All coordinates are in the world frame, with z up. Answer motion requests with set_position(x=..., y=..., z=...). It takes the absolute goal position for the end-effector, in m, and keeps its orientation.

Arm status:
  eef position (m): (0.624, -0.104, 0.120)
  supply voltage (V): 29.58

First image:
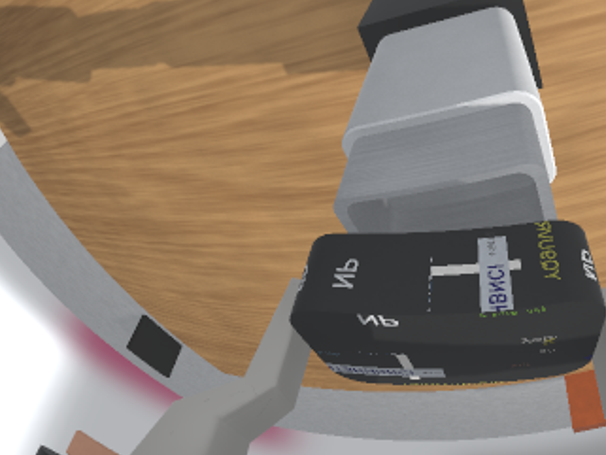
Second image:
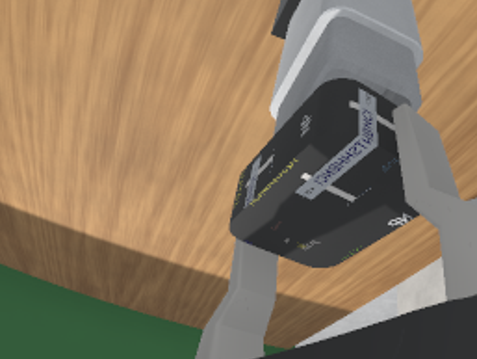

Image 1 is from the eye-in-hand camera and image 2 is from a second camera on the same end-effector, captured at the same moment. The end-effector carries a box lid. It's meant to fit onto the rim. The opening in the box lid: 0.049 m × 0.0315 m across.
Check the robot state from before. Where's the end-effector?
(0.624, -0.104, 0.120)

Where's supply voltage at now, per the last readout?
29.58 V

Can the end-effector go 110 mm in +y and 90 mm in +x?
set_position(x=0.714, y=0.006, z=0.120)

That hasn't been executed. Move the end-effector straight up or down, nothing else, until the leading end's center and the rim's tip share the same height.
set_position(x=0.624, y=-0.104, z=0.107)
